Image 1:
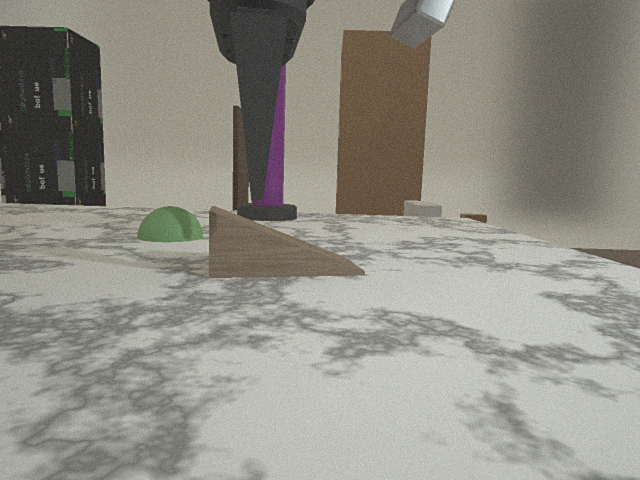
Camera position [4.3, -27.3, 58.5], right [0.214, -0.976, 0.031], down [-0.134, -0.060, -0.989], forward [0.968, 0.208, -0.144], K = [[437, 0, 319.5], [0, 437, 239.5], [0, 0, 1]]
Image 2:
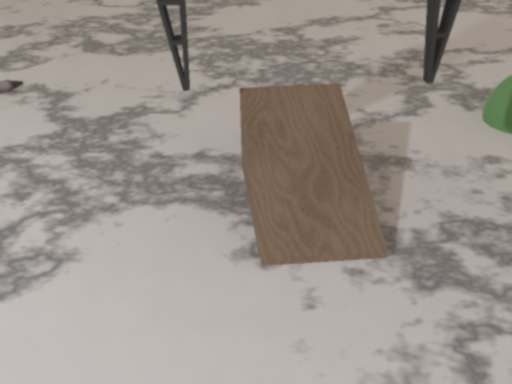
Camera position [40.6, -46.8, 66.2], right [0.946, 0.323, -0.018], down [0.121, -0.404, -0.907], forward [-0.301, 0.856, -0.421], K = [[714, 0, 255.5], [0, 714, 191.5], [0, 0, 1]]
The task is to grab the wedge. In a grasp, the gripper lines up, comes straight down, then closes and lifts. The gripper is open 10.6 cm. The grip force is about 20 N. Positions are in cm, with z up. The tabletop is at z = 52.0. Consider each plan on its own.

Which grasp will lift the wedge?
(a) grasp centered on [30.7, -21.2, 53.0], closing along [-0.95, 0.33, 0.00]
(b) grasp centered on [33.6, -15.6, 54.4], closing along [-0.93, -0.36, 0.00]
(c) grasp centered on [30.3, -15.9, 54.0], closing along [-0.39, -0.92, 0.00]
(b)
